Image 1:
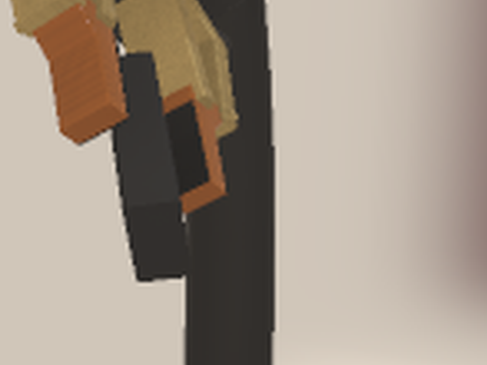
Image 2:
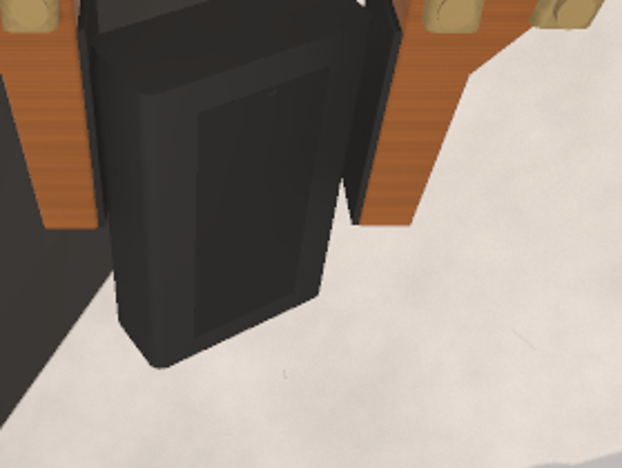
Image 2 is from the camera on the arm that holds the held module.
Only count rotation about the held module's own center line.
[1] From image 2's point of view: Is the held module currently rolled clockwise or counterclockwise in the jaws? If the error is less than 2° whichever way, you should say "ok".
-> counterclockwise
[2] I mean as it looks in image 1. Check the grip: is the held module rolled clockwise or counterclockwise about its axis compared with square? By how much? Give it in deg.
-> 30° clockwise
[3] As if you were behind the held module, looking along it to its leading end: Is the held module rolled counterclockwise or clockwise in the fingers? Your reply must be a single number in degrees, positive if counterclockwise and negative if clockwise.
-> 30
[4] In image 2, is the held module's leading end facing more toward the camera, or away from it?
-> away
